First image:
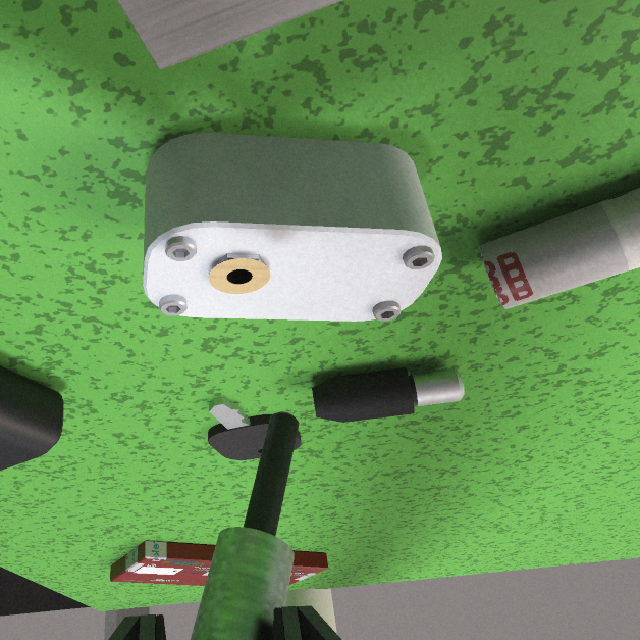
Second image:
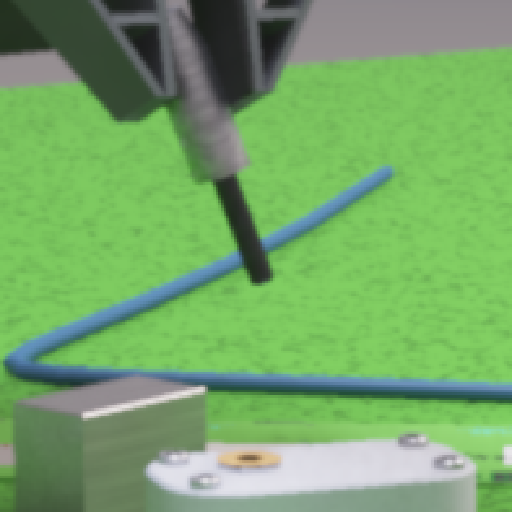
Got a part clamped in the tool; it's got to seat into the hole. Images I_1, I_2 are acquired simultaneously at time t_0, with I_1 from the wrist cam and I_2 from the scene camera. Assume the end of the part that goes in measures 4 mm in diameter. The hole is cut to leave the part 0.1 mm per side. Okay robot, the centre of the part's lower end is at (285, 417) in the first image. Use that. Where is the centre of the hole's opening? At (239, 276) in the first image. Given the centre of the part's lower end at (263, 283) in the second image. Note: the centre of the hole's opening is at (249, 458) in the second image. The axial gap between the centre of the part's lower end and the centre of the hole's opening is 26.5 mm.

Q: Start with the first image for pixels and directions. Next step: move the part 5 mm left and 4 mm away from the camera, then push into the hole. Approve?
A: No. Swing the part's back end 17° right and 11° away from the camera, pivoting on its tip. Then make that move, and push it straight in.
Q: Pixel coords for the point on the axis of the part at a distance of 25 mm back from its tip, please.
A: (241, 608)
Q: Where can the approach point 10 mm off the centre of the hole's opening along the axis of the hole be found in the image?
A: (244, 329)
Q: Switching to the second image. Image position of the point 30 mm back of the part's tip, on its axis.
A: (194, 99)
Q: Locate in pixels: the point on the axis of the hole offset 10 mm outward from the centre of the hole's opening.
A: (249, 395)
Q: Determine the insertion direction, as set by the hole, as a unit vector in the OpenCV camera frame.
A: [-0.03, 0.97, 0.23]
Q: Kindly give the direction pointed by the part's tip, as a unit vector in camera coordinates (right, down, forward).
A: [0.31, 0.91, 0.25]
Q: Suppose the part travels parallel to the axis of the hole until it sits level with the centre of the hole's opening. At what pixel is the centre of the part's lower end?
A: (264, 450)
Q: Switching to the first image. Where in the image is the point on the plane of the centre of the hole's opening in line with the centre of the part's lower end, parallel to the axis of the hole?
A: (267, 261)
